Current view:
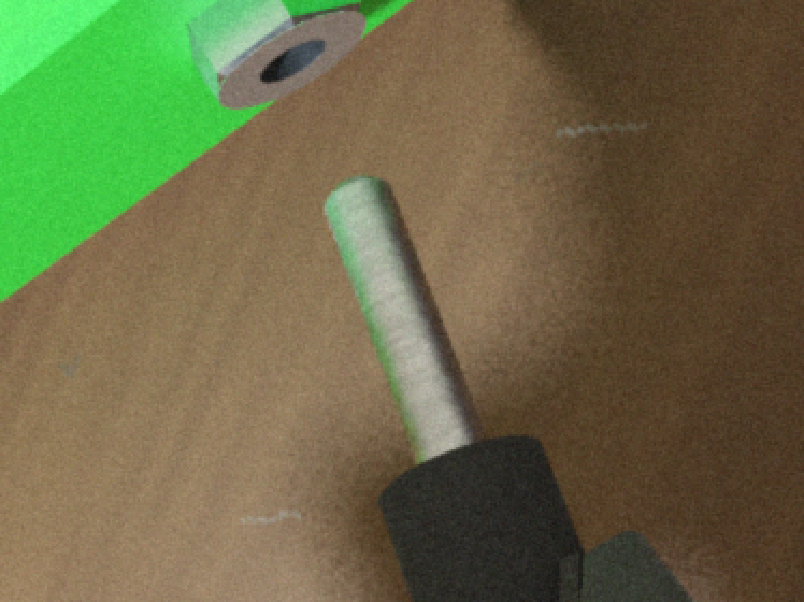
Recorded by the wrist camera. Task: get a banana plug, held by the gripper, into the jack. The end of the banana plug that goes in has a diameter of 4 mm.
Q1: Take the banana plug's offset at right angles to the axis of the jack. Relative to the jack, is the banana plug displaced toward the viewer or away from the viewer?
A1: Toward the viewer
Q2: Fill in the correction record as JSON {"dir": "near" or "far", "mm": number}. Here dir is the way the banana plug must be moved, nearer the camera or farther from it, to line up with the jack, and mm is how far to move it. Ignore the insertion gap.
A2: {"dir": "far", "mm": 2}
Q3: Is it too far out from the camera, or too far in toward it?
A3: Too far in toward the camera, 2 mm.
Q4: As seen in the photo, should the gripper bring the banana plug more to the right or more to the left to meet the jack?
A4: It should bring it more to the right.
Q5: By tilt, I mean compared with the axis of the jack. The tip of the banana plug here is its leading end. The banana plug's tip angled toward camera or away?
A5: away
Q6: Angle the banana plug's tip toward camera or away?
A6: toward
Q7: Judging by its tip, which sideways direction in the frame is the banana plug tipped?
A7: Right
